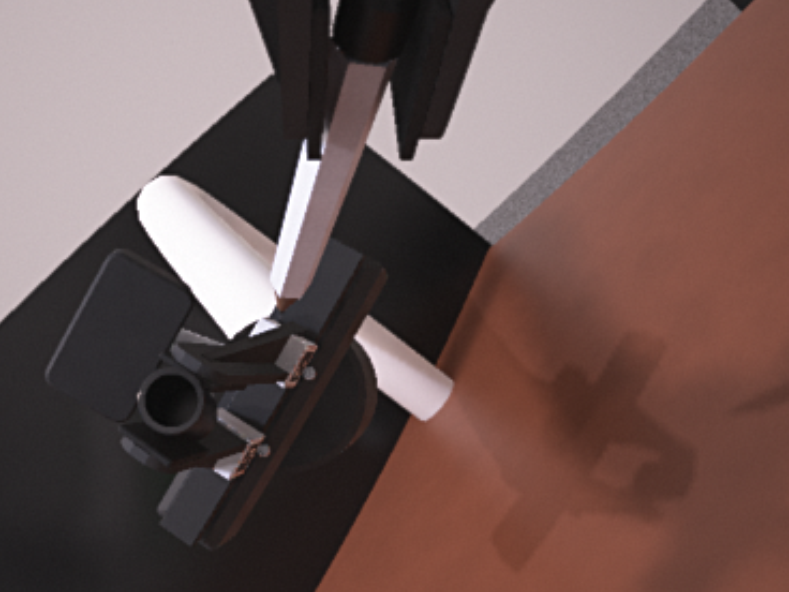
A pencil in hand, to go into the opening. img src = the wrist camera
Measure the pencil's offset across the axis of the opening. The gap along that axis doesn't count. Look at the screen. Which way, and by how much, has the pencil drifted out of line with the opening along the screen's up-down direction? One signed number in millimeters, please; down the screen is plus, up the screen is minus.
-22 mm
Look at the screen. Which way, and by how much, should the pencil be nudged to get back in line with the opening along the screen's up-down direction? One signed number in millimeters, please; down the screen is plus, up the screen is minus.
+22 mm
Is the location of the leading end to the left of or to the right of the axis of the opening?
Right
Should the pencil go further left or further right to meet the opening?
left
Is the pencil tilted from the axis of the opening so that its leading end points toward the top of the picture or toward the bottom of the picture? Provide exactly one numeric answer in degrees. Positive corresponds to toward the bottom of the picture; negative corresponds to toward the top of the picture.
6
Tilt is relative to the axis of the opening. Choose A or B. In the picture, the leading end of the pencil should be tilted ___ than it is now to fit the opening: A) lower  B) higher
B
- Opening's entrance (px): (171, 400)
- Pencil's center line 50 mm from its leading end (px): (312, 214)
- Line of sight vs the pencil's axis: 21°
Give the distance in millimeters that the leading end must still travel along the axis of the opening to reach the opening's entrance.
Can't tell exactly when looking along the axis: probably 0 to 14 mm. A look from the side would settle it.
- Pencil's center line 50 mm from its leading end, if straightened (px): (276, 240)
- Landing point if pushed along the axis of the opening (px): (280, 313)
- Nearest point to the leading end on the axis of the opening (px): (170, 400)
